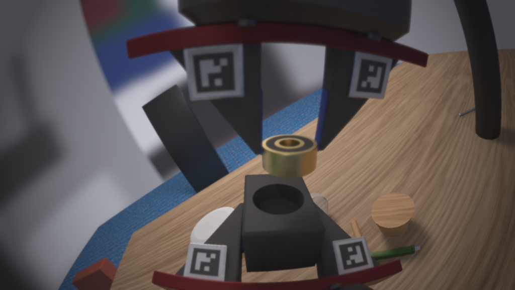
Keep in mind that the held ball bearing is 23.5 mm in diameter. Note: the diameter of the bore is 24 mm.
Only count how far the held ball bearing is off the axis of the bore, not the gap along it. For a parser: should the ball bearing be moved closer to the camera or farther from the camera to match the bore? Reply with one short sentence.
It should be moved closer to the camera.
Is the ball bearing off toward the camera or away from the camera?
away from the camera
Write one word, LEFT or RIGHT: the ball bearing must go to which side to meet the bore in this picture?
LEFT
